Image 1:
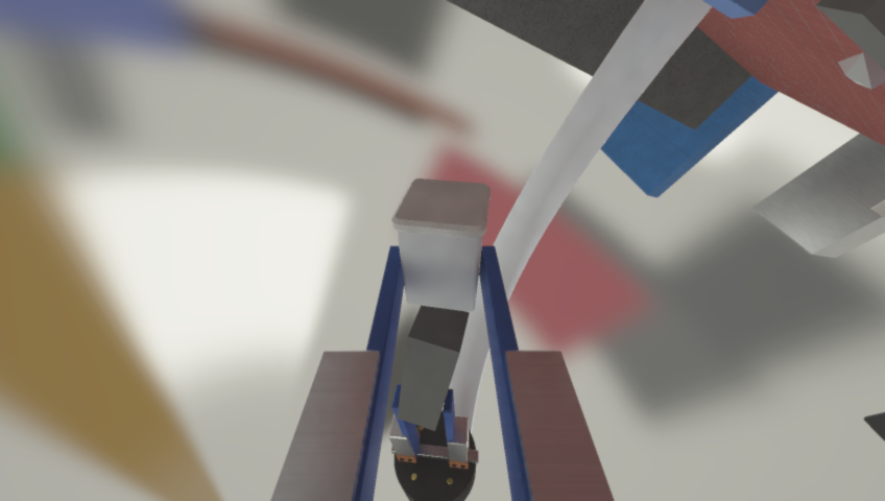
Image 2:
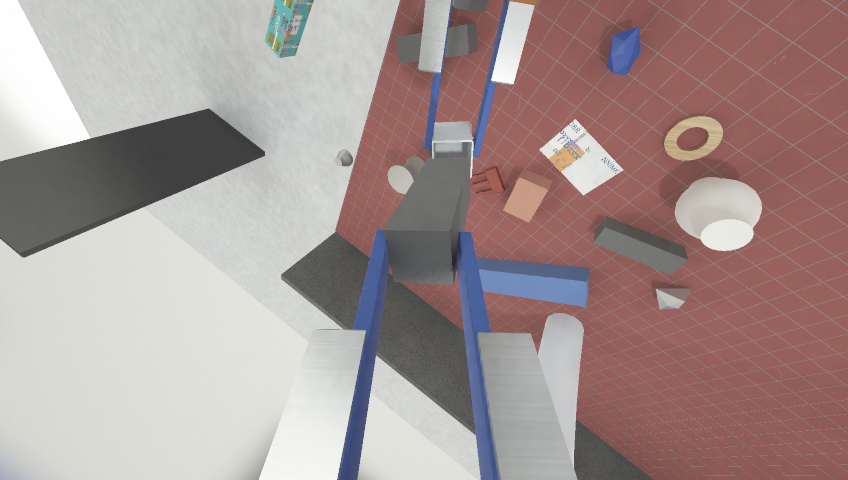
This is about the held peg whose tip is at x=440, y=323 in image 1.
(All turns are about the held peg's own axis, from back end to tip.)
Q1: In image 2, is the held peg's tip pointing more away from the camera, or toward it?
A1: Away
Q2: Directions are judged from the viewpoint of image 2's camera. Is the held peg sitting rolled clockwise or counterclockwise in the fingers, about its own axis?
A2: Counterclockwise
